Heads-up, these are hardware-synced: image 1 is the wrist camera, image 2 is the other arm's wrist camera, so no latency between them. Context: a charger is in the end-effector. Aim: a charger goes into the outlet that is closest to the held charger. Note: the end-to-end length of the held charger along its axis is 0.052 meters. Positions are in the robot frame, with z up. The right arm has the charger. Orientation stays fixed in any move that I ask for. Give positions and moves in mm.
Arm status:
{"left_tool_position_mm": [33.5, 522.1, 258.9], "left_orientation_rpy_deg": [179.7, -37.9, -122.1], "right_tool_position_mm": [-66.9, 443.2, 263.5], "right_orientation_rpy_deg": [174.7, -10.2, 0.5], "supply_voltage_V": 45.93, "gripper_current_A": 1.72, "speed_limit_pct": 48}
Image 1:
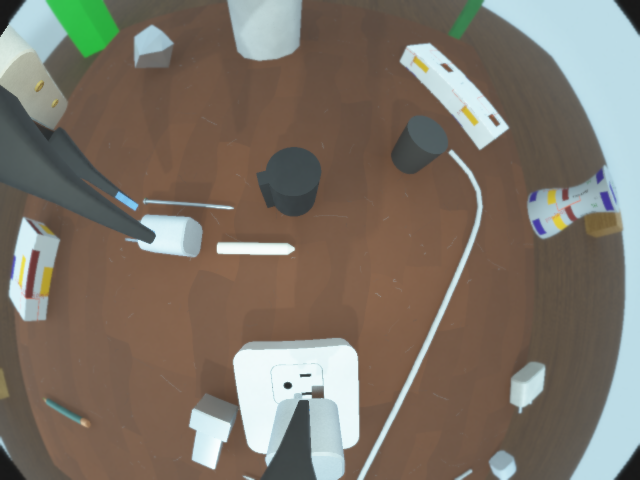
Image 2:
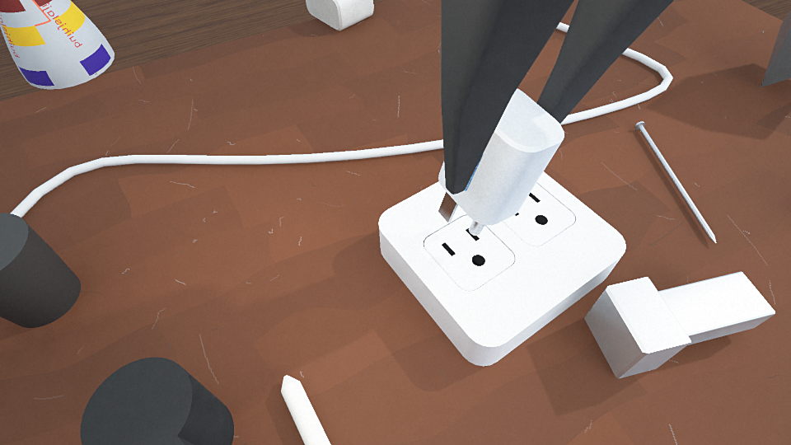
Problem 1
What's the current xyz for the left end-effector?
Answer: [33.5, 522.1, 258.9]
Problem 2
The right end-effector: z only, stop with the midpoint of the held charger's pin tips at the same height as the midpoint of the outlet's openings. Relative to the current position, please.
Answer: [0.0, 0.0, -12.7]
